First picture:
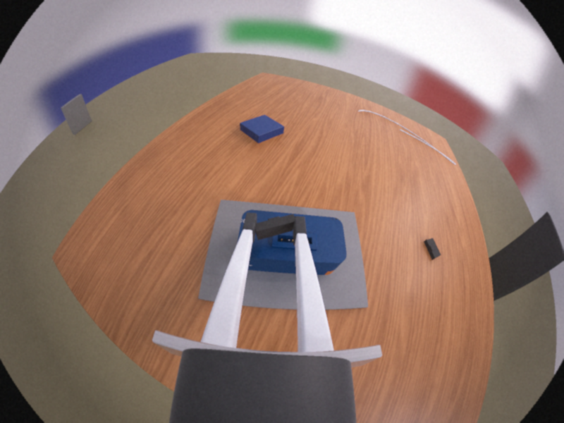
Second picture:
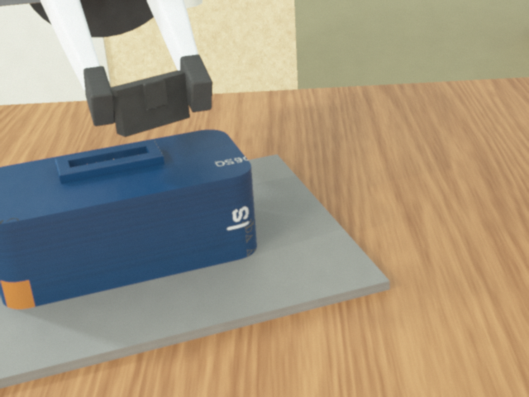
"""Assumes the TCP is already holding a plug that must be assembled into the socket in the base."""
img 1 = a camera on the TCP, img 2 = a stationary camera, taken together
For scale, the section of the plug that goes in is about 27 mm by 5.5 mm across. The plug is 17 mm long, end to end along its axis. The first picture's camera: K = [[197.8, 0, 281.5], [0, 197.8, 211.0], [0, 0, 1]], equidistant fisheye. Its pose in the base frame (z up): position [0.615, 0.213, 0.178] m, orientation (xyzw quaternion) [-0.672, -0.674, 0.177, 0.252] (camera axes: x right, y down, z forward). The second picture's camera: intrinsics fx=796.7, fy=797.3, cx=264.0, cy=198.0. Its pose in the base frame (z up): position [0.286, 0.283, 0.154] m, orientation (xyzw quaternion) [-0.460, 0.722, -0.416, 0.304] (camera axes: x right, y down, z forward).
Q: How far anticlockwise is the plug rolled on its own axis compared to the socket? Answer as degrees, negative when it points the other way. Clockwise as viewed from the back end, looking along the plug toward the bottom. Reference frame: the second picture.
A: +21

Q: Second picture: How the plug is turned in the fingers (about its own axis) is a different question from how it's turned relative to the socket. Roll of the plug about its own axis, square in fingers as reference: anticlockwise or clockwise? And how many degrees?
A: 21° anticlockwise

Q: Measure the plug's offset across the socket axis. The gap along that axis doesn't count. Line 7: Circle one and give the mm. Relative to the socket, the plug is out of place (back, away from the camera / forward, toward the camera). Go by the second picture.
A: Back, away from the camera, 2.1 mm

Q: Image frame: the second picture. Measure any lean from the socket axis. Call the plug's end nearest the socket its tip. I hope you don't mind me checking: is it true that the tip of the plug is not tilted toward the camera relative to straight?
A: No

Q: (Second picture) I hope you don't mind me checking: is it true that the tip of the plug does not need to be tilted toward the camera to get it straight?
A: Yes

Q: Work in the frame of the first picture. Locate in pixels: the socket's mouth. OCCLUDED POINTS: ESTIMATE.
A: [295, 239]

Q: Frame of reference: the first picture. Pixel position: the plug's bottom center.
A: [274, 232]

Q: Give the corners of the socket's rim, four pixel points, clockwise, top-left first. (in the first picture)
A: [277, 234], [311, 237], [312, 244], [277, 241]

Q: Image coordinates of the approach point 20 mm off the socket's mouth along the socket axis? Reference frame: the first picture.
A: [299, 226]

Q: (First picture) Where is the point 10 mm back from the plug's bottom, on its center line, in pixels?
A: [274, 226]

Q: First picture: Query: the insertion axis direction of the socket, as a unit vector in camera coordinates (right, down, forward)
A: [-0.10, 0.58, 0.81]

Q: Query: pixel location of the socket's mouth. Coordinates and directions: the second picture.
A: [108, 156]

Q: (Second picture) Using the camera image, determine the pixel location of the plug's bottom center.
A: [154, 126]

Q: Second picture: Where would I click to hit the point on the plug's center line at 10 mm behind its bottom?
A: [150, 98]

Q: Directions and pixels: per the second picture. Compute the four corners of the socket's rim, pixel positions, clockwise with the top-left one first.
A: [67, 160], [146, 146], [149, 152], [69, 167]

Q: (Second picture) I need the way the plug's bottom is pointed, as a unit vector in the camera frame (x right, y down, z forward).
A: [0.07, 0.92, 0.39]

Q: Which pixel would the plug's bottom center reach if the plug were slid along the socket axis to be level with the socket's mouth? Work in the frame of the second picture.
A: [157, 147]

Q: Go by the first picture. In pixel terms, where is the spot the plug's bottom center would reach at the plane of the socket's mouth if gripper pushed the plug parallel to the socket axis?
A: [273, 237]
